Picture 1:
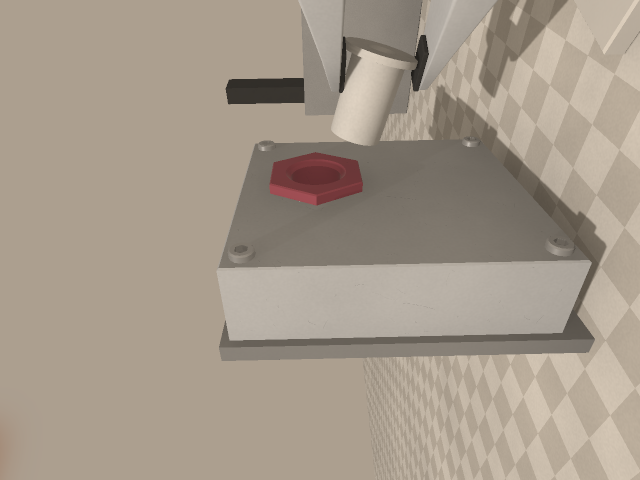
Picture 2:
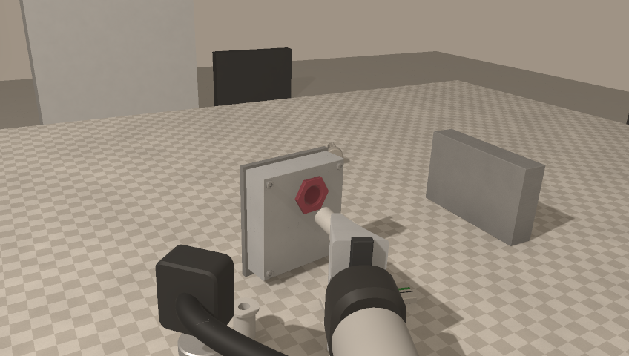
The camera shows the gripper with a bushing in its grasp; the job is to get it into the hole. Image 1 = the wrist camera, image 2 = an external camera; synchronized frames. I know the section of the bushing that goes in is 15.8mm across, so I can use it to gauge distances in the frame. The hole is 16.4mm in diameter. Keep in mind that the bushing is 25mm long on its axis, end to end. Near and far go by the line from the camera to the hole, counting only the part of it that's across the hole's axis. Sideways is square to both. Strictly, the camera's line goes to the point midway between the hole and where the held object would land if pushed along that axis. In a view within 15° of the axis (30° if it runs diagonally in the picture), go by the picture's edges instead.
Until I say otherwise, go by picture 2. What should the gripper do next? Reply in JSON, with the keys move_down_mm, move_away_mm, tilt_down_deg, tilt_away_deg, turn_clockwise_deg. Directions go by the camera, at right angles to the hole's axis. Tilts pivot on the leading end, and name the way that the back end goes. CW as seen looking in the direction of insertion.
{"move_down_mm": -10.3, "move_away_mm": -7.1, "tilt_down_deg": -13, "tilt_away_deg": -9, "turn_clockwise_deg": 0}
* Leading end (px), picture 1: (355, 134)
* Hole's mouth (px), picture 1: (315, 171)
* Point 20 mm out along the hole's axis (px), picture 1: (314, 110)
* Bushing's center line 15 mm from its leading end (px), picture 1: (370, 86)
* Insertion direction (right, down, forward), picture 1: [0.01, 0.83, 0.56]
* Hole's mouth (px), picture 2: (313, 195)
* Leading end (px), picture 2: (322, 214)
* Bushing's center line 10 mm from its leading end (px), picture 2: (329, 222)
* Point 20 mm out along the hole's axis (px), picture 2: (329, 204)
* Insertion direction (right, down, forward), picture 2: [-0.63, -0.31, 0.71]
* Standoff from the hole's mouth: 12.3 mm
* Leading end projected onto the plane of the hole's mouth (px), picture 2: (312, 209)
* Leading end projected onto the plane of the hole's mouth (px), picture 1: (353, 170)
